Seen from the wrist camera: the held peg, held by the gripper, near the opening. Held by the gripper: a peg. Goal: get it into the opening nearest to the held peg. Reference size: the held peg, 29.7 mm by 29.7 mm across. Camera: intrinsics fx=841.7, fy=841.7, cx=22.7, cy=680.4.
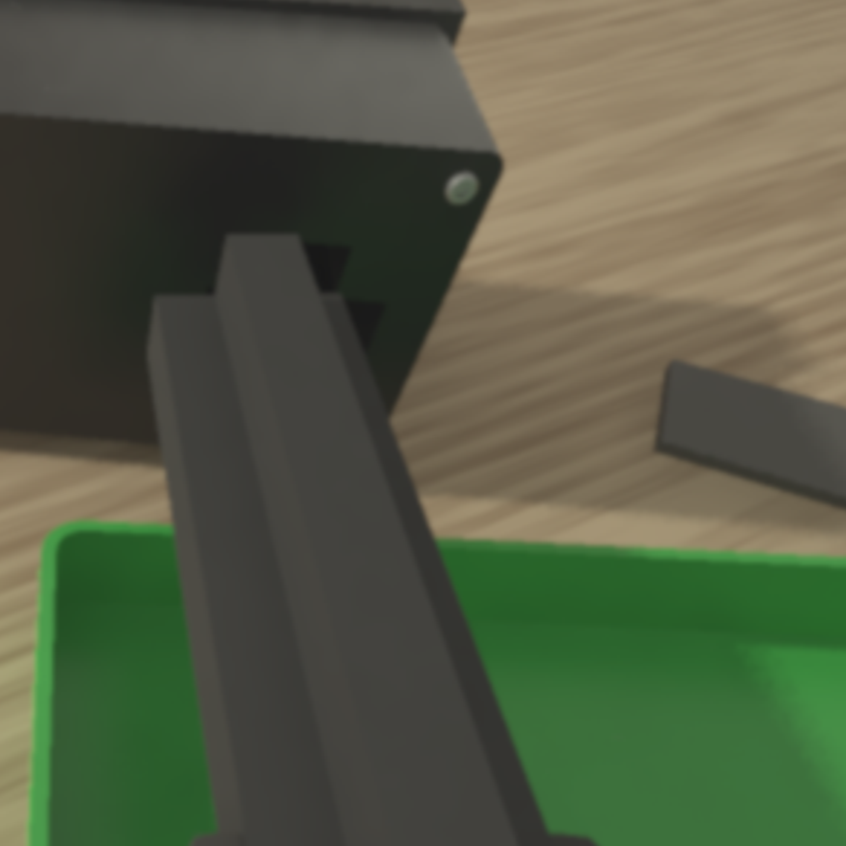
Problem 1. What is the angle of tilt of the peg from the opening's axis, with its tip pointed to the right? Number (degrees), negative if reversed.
-7

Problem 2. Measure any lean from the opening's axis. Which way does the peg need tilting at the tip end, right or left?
Right

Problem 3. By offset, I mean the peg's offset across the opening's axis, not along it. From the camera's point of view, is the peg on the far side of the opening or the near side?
The near side

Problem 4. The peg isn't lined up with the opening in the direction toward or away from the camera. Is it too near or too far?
Too near

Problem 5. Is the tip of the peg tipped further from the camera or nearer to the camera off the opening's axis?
Nearer

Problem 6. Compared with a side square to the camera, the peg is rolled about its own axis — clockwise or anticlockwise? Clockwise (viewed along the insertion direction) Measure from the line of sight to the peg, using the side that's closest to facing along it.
Clockwise
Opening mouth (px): (286, 328)
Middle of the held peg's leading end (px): (241, 325)
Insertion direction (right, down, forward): [0.12, -0.81, 0.57]
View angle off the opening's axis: 33°
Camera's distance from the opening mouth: 18.1 cm
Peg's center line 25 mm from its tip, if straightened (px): (246, 421)
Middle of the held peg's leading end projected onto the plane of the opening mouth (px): (237, 259)
